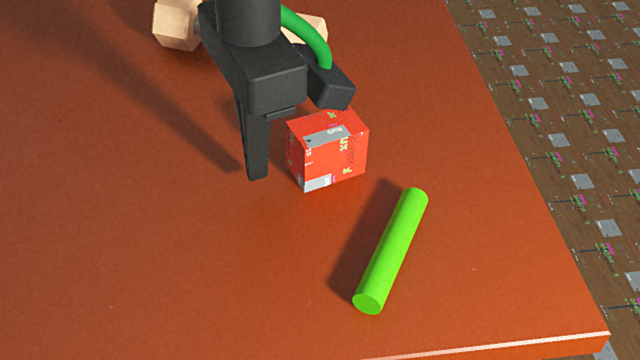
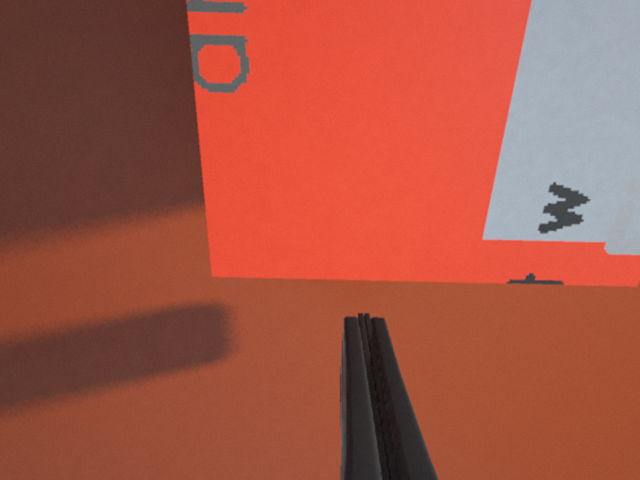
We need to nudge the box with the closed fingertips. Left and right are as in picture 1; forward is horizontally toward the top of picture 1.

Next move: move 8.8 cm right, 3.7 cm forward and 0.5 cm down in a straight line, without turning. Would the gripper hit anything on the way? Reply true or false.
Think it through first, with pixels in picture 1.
Path of the gripper's tip: [257, 176] to [354, 153]
Height above the table: 1.7 cm to 1.2 cm
After 2.8 cm, a finger hits the box at [297, 138].
Answer: true
